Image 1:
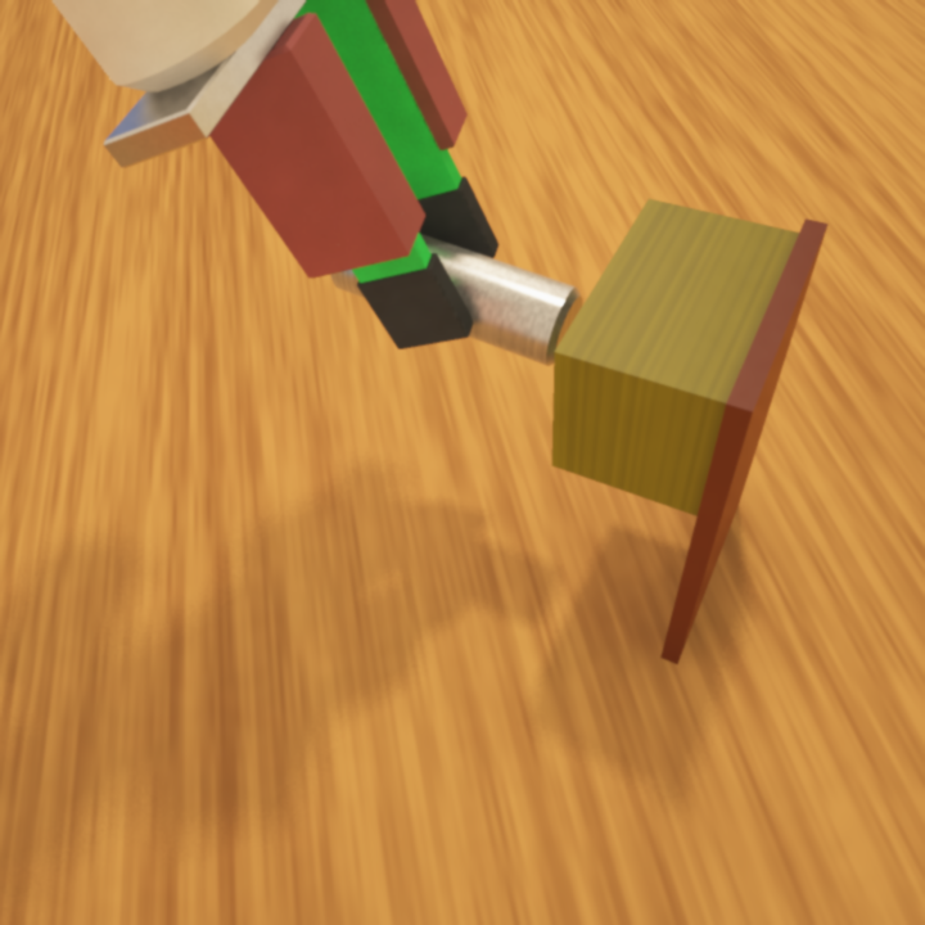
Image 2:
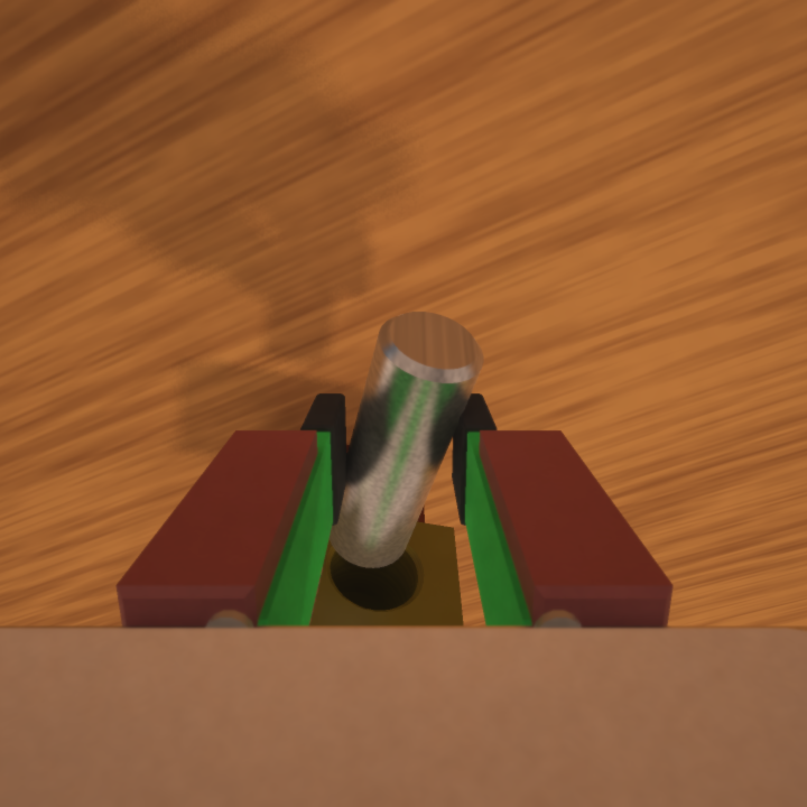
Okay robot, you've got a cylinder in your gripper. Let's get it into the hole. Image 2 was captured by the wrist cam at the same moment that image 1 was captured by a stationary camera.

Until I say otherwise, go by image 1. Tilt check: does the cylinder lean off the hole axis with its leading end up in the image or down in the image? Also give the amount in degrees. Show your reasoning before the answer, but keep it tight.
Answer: Leading end at [569, 329]
30 mm back along its center line: [474, 295]
If it were straight, that would be at [475, 302]
The difference has a component of 6.1 px up in the image
At about 3.44 px/mm, that's 6.1 / 3.44 = 1.8 mm
Its tail end leans asin(1.8 / 30) = 3° that way, so its leading end points down in the image
=> down, 3°
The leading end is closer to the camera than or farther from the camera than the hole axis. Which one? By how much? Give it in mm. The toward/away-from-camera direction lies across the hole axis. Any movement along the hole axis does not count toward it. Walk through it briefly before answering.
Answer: Image 1: leading end at [569, 329], hole at [608, 319]
Image 2: leading end at [366, 536], hole at [375, 567]
Let g be the gap along the axis, d the offset away from image 1's camera, and s the offset downward in image 1
s ≈ 5.6 mm
In image 1 it looks 10.0 mm out along the axis: 0.97 g - 0.23 d = 10.0
In image 2 it looks 7.6 mm out along the axis: 0.63 g + 0.66 d + 0.41 s = 7.6
Solving: g = 10.0 mm, d = -1.5 mm
=> closer, 1.5 mm
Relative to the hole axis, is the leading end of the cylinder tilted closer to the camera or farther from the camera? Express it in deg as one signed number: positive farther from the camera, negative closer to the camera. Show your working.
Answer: Leading end at [569, 329]
30 mm back along its center line: [474, 295]
If it were straight, that would be at [475, 302]
The difference has a component of 2.5 px closer to the camera
At about 1.26 px/mm, that's 2.5 / 1.26 = 2.0 mm
Its tail end leans asin(2.0 / 30) = 4° that way, so its leading end points farther from the camera
=> +4
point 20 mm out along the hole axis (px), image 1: [543, 301]
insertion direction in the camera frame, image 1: [0.89, 0.32, -0.33]
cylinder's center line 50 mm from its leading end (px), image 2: [407, 417]
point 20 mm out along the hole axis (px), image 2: [390, 524]
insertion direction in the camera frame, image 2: [-0.24, 0.77, 0.59]
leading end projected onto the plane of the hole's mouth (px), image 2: [360, 557]
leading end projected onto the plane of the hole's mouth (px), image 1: [601, 338]
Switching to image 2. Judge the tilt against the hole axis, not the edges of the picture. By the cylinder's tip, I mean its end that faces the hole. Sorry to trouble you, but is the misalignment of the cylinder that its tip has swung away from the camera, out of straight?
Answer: Yes
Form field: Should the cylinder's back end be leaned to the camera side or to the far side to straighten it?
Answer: The back end should be leaned 5° to the far side.
